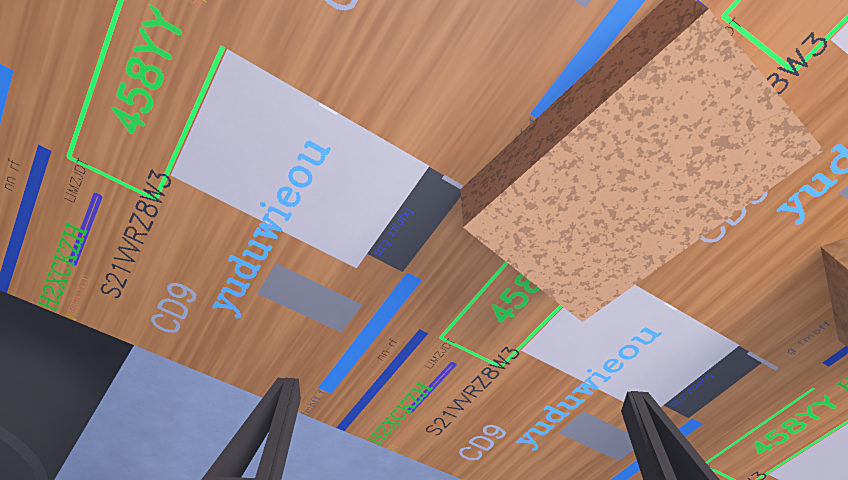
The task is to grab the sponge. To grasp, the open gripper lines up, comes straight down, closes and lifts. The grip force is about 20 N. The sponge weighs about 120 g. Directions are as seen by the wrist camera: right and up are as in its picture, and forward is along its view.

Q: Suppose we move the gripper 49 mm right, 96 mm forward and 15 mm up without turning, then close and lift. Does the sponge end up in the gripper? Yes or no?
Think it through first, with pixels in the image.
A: Open fingertips: (490, 282) and (672, 289)
Their height above the table: 20 mm
Way in: clear.
The fingers overlap it by 6 mm from their tips.
They meet a corner or a slope.
That's too steep for friction to hold.
Answer: No

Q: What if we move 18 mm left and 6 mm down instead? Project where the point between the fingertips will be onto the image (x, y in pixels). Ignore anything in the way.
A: (376, 425)

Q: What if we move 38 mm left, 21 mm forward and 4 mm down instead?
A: (296, 389)

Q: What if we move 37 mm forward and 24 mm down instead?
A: (453, 447)

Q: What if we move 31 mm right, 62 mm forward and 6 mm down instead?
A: (551, 362)

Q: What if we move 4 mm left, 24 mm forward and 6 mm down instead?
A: (438, 394)

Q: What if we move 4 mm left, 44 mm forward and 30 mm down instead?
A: (437, 464)

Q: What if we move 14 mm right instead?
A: (531, 394)
